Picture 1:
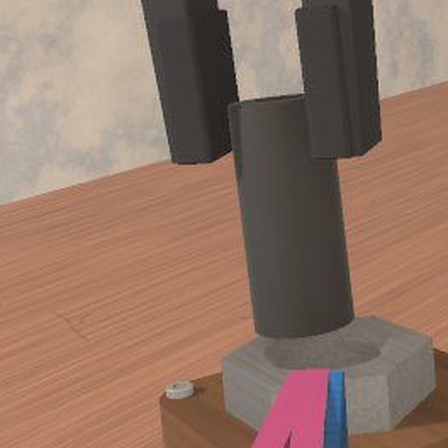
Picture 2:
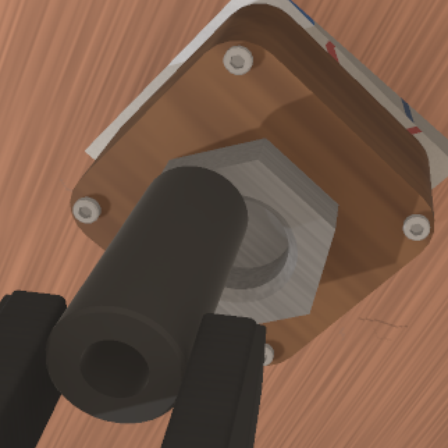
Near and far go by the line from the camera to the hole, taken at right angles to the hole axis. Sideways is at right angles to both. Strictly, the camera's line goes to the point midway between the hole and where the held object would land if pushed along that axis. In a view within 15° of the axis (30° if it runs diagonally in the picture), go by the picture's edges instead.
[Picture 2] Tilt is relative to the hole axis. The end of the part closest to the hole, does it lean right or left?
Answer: It leans right.

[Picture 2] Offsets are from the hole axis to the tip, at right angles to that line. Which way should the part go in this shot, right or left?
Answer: It should go right.

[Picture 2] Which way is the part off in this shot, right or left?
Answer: It's off to the left.

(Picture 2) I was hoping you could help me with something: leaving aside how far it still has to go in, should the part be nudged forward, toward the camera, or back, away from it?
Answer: back
